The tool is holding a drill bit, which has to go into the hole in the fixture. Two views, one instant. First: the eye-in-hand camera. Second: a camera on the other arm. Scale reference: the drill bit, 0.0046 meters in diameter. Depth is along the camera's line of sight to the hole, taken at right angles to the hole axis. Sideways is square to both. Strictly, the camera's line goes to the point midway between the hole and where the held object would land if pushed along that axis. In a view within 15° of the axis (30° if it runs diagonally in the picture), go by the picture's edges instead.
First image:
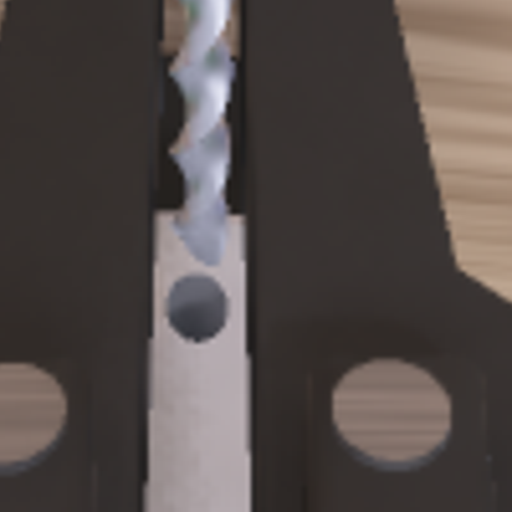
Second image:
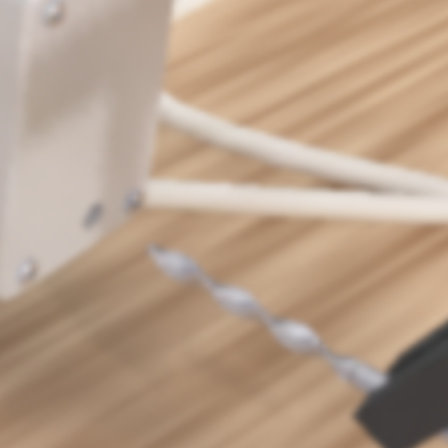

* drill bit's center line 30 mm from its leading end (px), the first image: (200, 38)
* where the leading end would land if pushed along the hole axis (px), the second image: (98, 217)
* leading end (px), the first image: (199, 243)
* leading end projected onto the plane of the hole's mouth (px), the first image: (180, 291)
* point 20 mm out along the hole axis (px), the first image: (234, 223)
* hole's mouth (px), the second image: (93, 216)

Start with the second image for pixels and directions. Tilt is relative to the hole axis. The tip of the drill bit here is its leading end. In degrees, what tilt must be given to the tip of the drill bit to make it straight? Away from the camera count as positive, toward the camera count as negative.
+11°

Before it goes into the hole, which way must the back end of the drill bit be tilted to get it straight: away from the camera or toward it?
The back end must be tilted 11° toward the camera.
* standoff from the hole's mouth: 11.7 mm

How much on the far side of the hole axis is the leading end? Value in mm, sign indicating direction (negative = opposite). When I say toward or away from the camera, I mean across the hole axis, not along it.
1.9

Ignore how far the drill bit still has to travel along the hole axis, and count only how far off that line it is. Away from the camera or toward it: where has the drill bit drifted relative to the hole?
Away from it
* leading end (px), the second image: (150, 249)
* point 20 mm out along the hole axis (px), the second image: (184, 272)
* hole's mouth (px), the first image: (197, 307)
